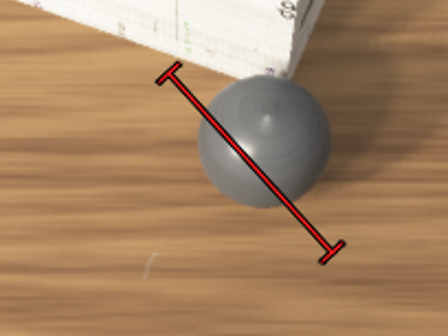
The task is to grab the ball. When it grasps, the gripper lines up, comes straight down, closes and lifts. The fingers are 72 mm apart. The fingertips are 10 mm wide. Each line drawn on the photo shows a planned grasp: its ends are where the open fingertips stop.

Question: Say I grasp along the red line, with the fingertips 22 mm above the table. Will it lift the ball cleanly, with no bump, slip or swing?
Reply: Yes.
